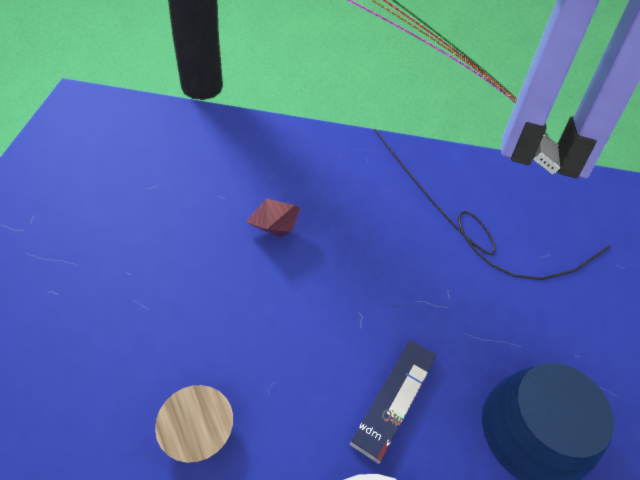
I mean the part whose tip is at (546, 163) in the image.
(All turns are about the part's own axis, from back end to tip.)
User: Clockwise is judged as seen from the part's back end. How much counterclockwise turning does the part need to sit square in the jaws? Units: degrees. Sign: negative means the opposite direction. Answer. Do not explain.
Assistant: -24

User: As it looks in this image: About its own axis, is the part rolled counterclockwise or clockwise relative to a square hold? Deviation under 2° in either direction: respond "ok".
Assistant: Clockwise

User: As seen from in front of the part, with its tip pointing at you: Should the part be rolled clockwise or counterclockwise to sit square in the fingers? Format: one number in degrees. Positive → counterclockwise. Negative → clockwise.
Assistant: 24

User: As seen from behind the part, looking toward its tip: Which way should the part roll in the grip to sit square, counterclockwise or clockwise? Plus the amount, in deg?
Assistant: Clockwise, 24°
